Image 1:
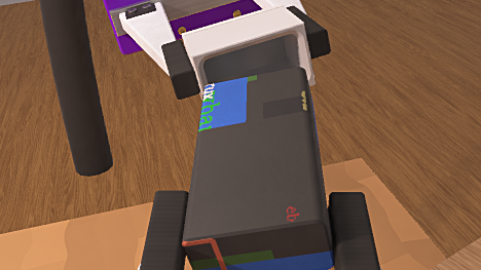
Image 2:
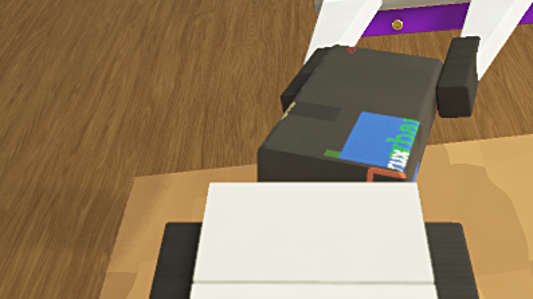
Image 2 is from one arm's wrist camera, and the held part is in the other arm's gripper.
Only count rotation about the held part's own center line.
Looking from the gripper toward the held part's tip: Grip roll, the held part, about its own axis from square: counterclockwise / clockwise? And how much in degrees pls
Counterclockwise, 13 deg
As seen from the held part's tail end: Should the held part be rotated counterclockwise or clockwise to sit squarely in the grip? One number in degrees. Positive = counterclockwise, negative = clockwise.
-13
